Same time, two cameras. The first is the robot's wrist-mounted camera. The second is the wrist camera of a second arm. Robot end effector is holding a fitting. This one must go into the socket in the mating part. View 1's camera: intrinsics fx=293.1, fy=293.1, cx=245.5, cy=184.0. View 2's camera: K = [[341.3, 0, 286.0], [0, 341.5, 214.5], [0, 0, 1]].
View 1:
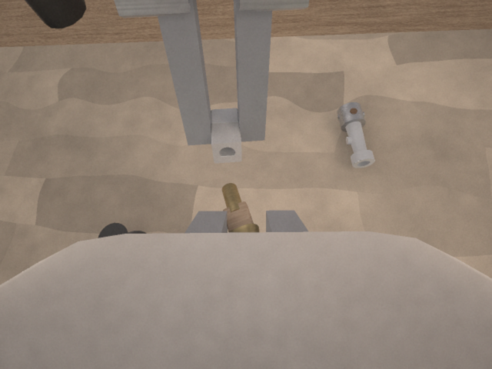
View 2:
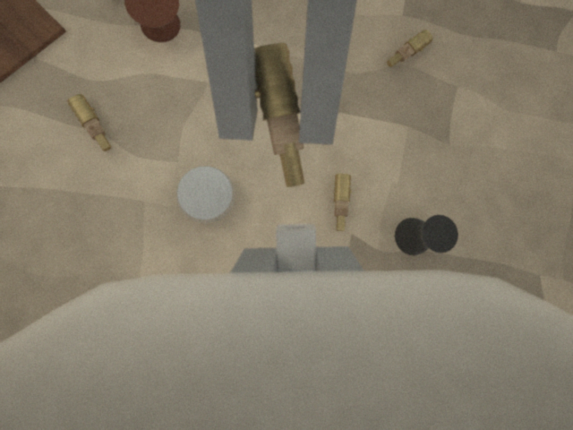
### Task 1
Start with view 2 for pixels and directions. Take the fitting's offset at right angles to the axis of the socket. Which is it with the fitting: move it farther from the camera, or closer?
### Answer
Move it closer to the camera, 7.9 mm.
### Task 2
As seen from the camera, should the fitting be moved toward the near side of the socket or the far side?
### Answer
near
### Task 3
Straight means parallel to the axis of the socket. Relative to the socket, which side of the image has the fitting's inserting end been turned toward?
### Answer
Right
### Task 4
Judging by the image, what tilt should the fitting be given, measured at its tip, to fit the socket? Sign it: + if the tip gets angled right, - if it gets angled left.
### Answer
-10°
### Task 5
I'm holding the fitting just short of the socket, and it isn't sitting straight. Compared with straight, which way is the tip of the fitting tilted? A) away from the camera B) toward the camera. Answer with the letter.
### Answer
A
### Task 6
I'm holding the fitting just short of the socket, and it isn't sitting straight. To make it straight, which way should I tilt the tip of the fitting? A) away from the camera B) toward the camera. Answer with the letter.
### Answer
B
